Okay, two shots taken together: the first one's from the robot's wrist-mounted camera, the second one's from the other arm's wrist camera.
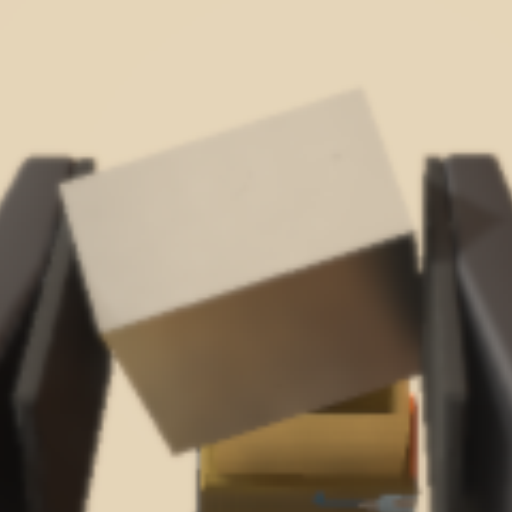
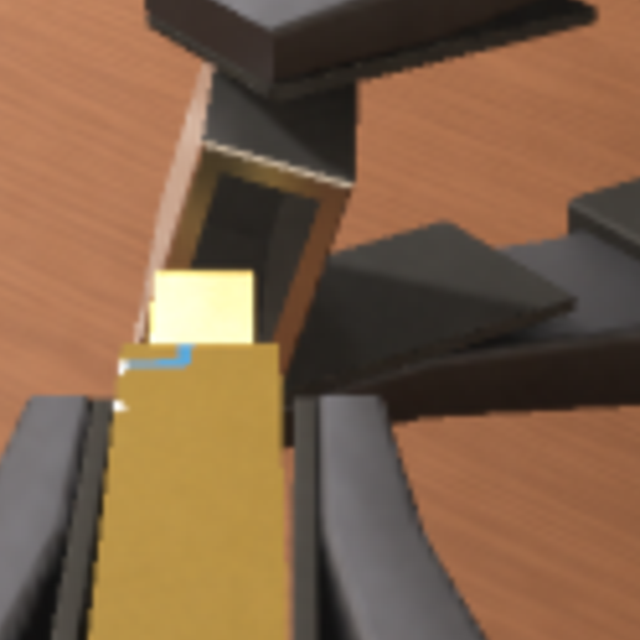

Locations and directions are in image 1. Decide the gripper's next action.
Tilt the gripped cover's back end 7.1° to the right and 3.7° further from the camera, pivoting on its leading end. Turn it 17.0° clockwise, as seen from its back end. Move the gripped cover 2.5 mm to the right and 2.3 mm further from the camera. Then push it straight on.
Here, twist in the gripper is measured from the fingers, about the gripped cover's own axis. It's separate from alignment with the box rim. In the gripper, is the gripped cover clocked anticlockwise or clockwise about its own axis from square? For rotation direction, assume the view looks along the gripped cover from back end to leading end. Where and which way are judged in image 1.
anticlockwise
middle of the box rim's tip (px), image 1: (311, 381)
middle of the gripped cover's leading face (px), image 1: (284, 350)
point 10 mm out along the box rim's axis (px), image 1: (313, 336)
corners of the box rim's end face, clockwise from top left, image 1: (214, 345), (409, 347), (410, 418), (212, 417)
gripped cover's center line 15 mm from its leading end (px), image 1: (260, 282)
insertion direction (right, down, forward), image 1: [-0.02, 0.46, 0.89]
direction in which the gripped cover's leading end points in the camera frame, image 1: [0.10, 0.41, 0.91]
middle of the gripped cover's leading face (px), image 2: (237, 287)
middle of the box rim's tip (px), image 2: (207, 383)
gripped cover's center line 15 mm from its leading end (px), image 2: (248, 193)
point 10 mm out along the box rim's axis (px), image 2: (209, 326)
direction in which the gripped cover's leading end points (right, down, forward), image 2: [-0.04, 0.60, -0.80]
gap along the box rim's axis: 11.9 mm
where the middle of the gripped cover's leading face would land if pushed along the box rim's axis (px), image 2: (236, 353)
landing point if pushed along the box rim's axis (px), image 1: (284, 404)
